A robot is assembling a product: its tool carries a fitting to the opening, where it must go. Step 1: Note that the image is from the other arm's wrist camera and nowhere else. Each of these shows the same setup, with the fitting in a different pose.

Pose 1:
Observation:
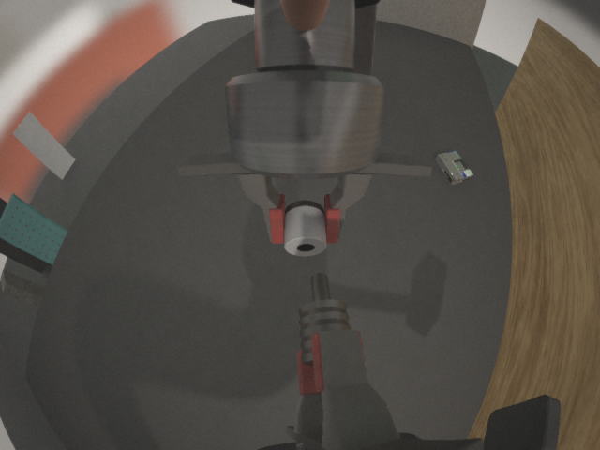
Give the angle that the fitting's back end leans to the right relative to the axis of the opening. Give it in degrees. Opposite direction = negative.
2
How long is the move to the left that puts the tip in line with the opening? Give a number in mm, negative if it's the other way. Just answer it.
6.3
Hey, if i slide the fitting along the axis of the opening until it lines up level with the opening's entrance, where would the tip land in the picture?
(317, 248)

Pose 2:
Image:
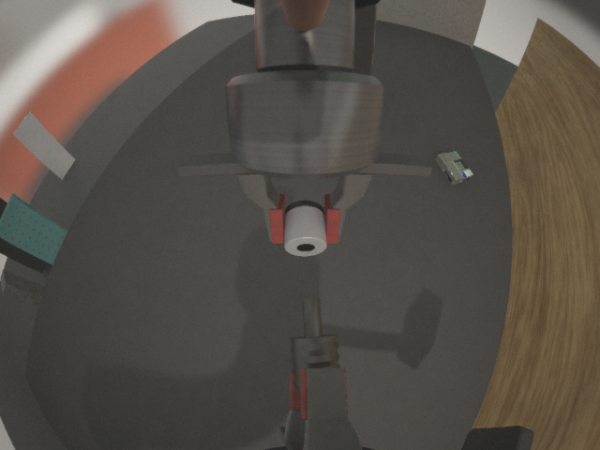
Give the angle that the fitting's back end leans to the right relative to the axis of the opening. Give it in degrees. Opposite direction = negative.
2
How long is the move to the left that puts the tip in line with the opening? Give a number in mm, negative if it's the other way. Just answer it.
1.4
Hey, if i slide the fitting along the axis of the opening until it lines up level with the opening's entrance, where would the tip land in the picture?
(308, 248)

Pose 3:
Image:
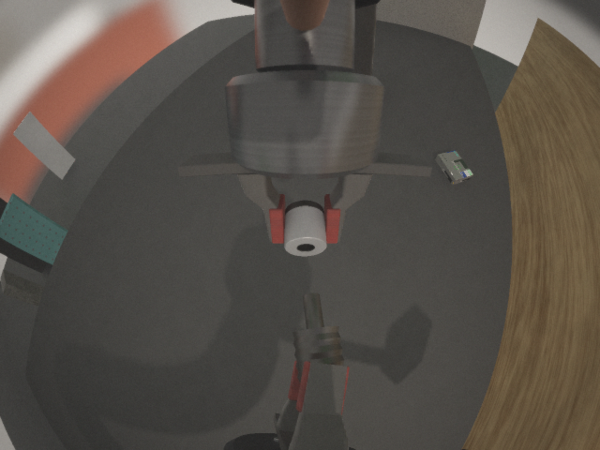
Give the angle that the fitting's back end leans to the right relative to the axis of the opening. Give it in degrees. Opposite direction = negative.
5
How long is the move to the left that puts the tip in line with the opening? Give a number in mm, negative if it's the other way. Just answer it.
1.6
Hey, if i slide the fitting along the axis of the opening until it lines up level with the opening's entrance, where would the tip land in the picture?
(308, 251)

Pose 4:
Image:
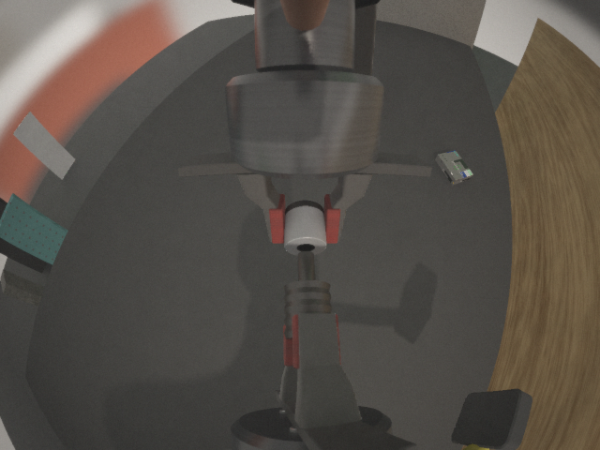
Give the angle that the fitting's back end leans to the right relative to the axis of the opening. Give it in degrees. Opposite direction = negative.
0
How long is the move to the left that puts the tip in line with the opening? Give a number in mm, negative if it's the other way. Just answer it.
-0.2
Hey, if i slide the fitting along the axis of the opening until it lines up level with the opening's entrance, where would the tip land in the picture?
(305, 247)

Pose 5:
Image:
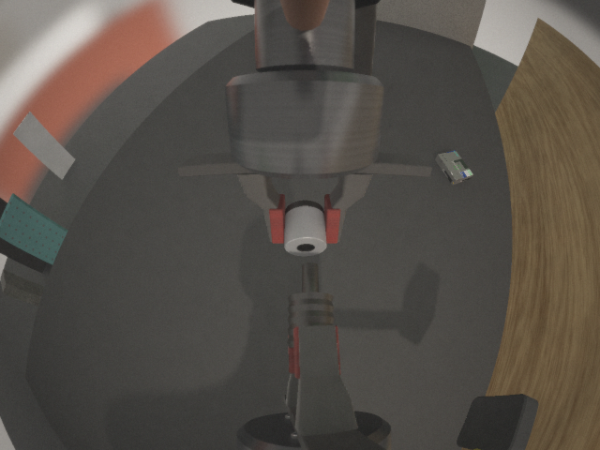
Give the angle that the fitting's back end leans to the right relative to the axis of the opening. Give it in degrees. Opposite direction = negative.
-1
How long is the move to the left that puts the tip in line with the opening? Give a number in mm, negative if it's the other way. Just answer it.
1.8
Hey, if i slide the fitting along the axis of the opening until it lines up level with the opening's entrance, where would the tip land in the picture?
(309, 251)

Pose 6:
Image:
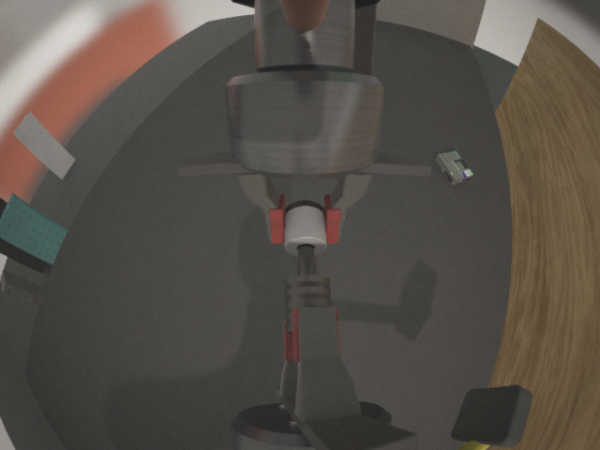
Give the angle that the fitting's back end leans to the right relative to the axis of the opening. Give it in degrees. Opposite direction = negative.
0
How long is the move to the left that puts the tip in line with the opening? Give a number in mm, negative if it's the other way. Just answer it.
0.0
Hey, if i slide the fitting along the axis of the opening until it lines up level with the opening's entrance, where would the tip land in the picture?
(305, 247)

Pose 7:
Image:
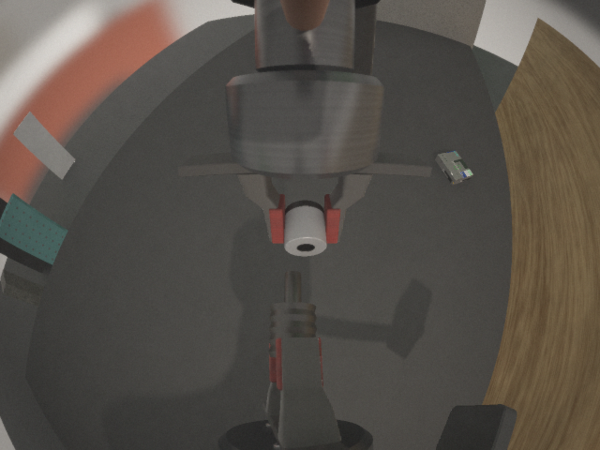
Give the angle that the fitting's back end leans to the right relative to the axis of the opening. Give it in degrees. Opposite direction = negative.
-1
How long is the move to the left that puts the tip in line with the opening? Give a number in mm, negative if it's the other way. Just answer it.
-7.3
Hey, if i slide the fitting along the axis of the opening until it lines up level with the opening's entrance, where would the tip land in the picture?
(292, 251)

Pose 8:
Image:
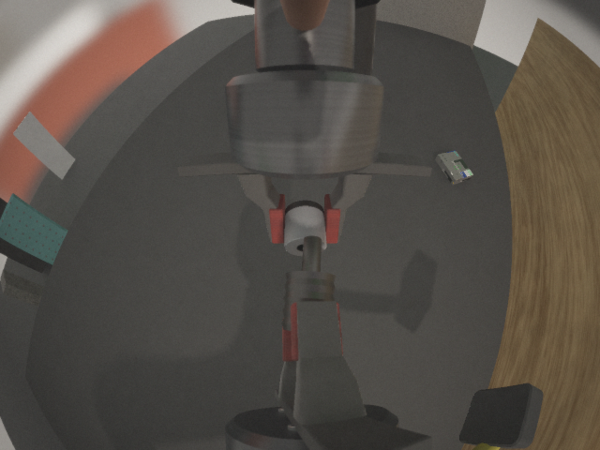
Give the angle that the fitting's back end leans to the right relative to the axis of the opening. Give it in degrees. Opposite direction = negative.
-6
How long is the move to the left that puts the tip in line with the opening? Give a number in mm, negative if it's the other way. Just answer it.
3.8
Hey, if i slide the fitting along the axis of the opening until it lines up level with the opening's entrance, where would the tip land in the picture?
(312, 235)
